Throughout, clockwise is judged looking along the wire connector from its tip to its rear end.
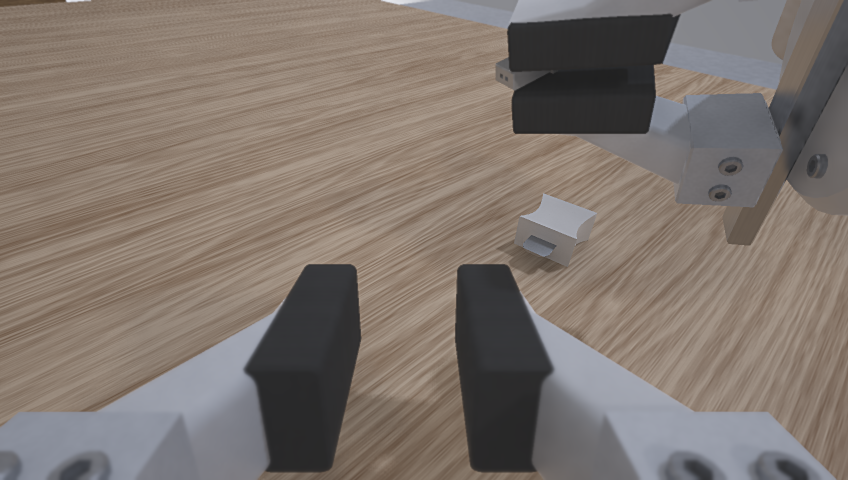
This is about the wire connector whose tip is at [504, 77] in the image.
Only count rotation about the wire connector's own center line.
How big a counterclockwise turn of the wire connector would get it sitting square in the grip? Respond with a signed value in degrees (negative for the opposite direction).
4.3
